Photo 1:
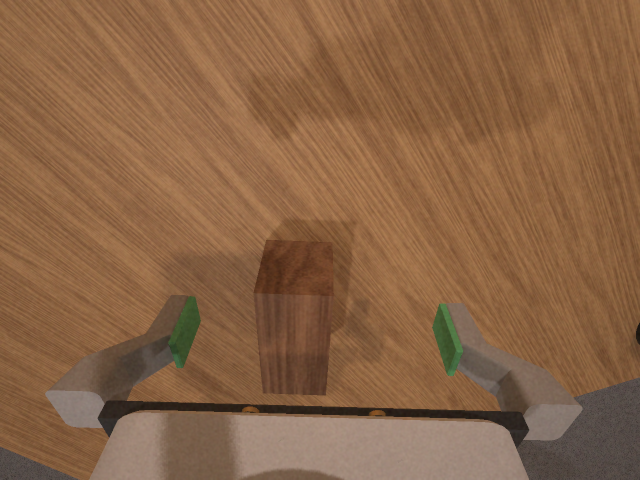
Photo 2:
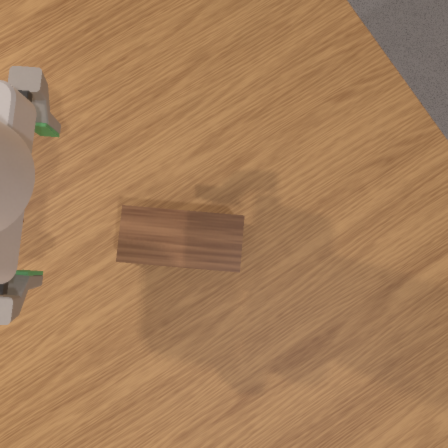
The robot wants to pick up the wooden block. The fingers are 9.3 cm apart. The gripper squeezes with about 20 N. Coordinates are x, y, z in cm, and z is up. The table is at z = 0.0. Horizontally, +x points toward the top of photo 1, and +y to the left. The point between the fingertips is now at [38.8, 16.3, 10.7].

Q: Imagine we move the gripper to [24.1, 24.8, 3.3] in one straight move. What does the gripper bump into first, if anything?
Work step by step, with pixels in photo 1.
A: Path of the gripper's tip: [317, 311] to [213, 373]
Height above the table: 10.7 cm to 3.3 cm
After 13.3 cm, a finger hits the wooden block at [301, 359].
Answer: The wooden block
